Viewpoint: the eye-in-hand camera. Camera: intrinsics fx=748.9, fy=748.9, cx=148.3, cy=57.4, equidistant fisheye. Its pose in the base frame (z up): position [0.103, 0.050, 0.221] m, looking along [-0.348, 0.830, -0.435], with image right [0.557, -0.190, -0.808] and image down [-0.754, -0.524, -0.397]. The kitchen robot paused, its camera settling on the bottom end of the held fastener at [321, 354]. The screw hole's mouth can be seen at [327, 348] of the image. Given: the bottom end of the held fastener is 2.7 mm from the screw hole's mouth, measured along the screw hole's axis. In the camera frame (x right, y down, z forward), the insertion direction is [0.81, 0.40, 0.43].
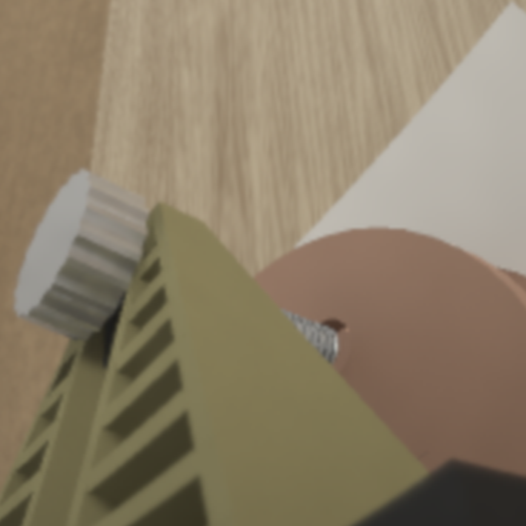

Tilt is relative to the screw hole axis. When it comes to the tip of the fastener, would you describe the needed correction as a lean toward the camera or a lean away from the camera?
Away
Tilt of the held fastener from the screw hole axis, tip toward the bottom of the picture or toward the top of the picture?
down
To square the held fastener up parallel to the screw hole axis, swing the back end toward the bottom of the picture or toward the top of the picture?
down
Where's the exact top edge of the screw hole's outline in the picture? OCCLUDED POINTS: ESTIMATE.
[335, 319]
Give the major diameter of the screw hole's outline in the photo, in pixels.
61 px
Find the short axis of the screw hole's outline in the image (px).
44 px
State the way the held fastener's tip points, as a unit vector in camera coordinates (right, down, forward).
[0.85, 0.46, 0.24]
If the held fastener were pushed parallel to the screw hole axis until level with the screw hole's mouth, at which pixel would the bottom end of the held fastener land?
[331, 357]
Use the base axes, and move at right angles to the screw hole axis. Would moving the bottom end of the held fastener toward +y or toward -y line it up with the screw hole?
+y
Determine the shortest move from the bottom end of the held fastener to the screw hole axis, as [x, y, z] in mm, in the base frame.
[0.0, 2.0, 0.0]
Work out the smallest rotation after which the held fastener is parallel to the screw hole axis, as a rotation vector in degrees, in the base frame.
[12, 2, 0]
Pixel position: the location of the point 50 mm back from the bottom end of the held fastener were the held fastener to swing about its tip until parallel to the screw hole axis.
[67, 287]
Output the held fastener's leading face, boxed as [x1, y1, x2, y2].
[303, 329, 339, 381]
